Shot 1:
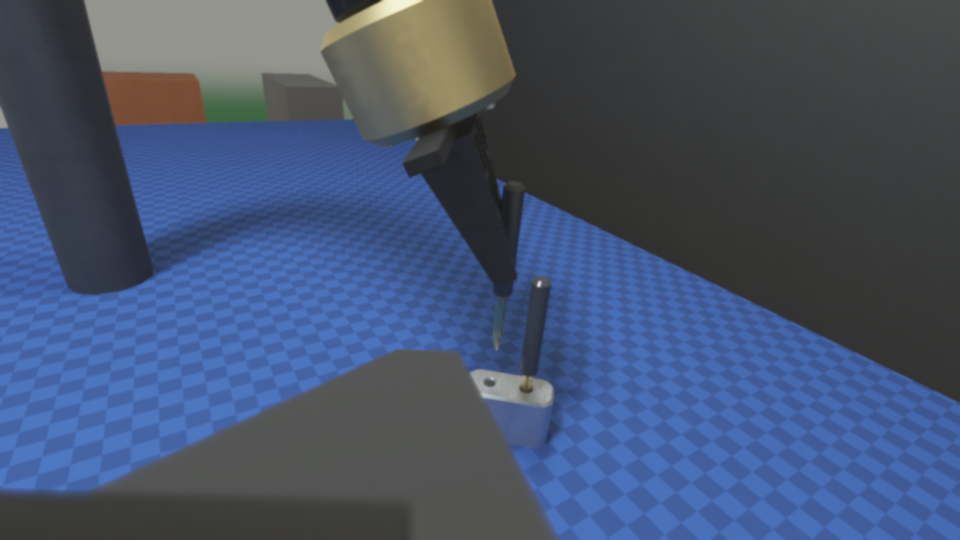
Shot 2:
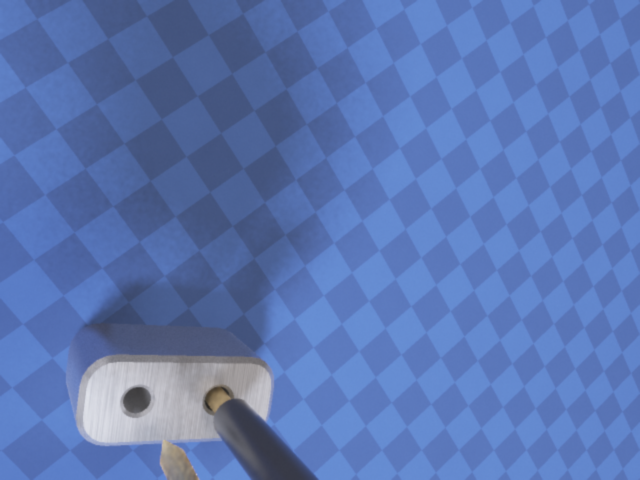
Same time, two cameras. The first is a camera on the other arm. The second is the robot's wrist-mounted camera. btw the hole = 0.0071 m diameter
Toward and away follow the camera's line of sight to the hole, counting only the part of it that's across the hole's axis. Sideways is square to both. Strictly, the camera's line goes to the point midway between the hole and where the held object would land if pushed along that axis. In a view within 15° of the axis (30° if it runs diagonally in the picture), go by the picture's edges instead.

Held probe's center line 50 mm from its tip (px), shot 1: (504, 274)

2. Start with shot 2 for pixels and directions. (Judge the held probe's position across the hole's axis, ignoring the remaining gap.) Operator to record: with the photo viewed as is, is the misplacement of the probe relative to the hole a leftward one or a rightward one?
Rightward
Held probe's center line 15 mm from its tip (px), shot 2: (180, 474)
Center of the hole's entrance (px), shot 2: (137, 401)
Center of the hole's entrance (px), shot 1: (490, 382)
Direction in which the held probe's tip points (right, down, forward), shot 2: [-0.44, -0.18, 0.88]

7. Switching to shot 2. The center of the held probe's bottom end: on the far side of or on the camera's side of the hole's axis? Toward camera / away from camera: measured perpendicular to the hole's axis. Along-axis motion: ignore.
Far side

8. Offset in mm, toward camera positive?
-1.2 mm
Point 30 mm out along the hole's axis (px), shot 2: (162, 450)
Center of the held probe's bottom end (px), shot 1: (496, 349)
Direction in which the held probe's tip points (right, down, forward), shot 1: [-0.07, 0.87, 0.49]
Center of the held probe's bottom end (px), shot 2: (164, 441)
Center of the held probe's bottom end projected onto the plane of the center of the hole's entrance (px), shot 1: (492, 383)
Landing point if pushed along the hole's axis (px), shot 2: (144, 402)
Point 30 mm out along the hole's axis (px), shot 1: (494, 340)
